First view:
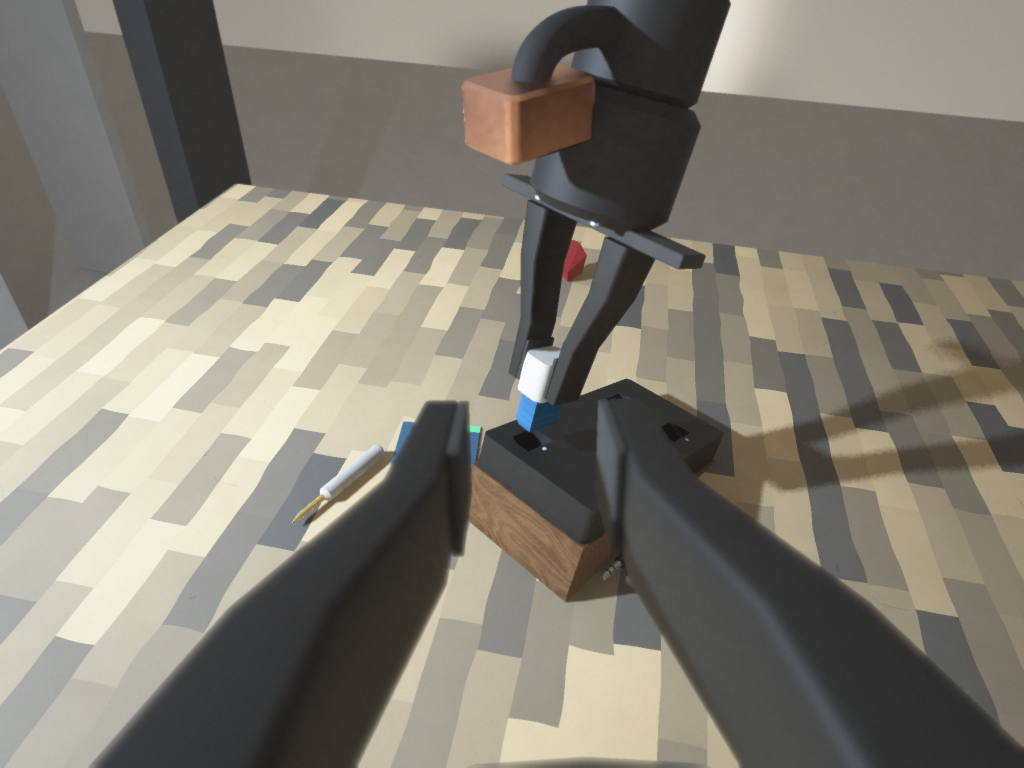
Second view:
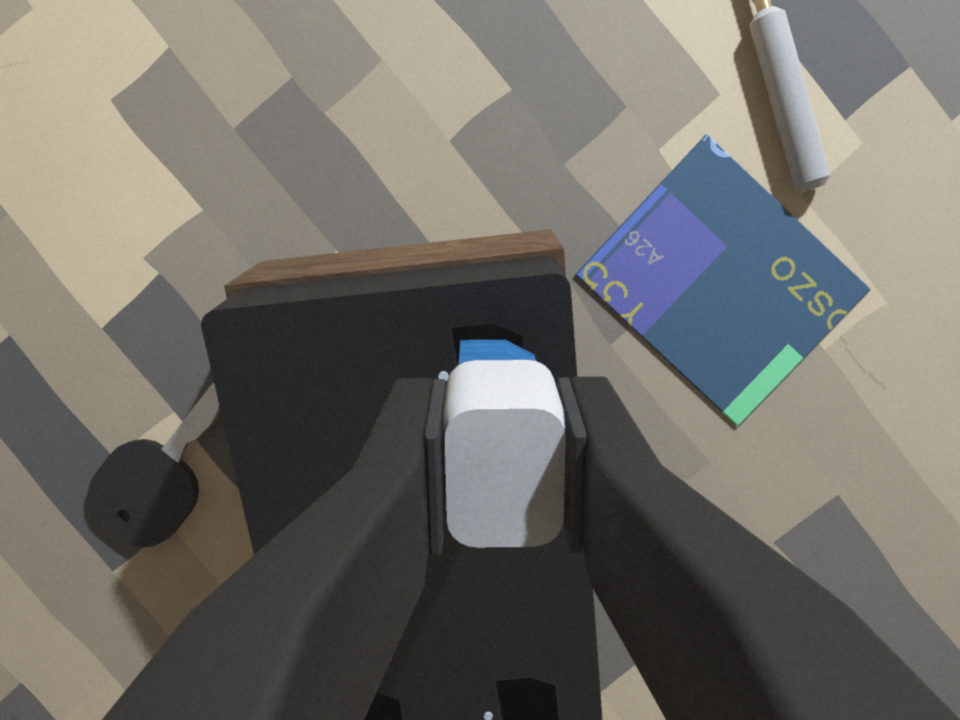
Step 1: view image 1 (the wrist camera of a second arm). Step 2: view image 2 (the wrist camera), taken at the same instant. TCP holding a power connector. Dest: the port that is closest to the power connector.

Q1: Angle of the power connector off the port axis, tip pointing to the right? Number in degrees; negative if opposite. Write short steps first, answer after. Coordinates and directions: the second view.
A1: Tip at [497, 389]
30 mm back along its center line: [503, 454]
If it were straight, that would be at [502, 456]
The difference has a component of 0.7 px to the right
At about 6.51 px/mm, that's 0.7 / 6.51 = 0.1 mm
Its rear end leans asin(0.1 / 30) = 0° that way
So: 0
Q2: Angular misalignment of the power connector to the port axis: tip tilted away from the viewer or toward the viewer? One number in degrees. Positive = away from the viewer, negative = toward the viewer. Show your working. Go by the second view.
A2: Tip at [497, 389]
30 mm back along its center line: [503, 454]
If it were straight, that would be at [502, 456]
The difference has a component of 1.7 px toward the viewer
At about 5.94 px/mm, that's 1.7 / 5.94 = 0.3 mm
Its rear end leans asin(0.3 / 30) = 1° that way, so its tip points away from the viewer
So: 1
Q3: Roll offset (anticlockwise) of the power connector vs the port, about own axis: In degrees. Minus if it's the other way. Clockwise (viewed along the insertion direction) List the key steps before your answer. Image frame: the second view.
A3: Across its tip, its midline runs from [461, 389] to [533, 388]
Matched to the port, that would run from [461, 393] to [533, 385]
So it's rolled about 6° clockwise
So: -6
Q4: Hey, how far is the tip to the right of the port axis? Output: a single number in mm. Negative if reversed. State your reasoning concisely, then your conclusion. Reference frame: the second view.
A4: Tip at [497, 389], port at [491, 371]
Gap along the axis ≈ 10.8 mm
Pushed straight in, it lands at [496, 371]
Its miss has a component of 5.3 px to the right
Scale that way ≈ 4.86 px/mm
Offset = 5.3 / 4.86 = 1.1 mm
So: 1.1
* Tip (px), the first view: [534, 421]
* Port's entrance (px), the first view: [530, 439]
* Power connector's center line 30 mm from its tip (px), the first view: [547, 370]
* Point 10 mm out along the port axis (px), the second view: [492, 387]
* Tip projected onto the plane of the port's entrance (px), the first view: [529, 438]
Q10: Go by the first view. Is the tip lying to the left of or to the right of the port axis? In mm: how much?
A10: Left, 0.8 mm
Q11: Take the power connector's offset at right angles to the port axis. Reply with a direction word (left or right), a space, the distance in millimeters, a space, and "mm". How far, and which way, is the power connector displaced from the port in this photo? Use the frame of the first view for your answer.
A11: left 0.8 mm
